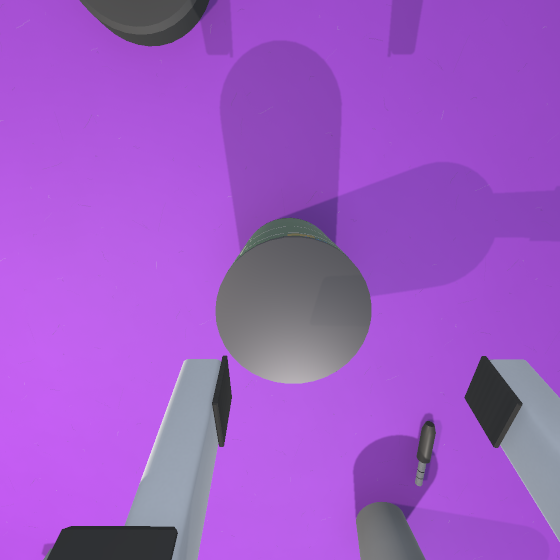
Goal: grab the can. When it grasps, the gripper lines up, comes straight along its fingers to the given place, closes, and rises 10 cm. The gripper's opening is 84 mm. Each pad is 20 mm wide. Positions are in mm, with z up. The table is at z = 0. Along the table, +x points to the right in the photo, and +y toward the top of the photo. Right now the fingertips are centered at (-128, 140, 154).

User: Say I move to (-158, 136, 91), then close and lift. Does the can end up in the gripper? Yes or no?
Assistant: No
